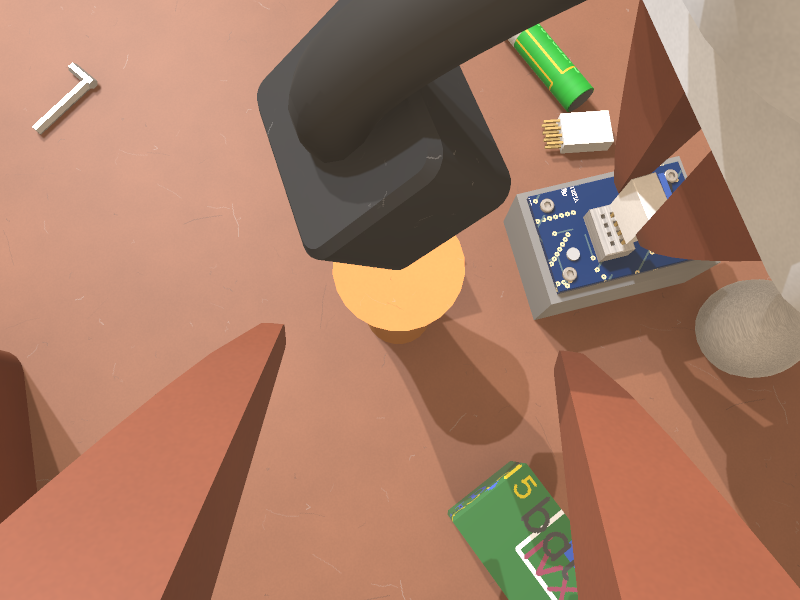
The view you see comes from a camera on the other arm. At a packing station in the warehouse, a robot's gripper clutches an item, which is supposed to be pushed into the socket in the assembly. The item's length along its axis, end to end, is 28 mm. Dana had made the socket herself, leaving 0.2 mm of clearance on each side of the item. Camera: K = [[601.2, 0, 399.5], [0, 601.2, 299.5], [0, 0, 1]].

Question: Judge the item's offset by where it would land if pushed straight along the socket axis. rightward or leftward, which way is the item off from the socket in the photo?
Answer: rightward
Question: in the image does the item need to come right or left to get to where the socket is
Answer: left
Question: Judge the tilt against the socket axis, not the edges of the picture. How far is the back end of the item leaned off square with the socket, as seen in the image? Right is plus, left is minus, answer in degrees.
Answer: -2°
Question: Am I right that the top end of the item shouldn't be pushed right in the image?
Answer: No
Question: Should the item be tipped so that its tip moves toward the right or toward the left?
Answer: Its tip should move toward the left.
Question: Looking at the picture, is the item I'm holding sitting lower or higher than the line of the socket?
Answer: lower
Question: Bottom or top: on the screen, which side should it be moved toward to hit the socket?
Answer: top
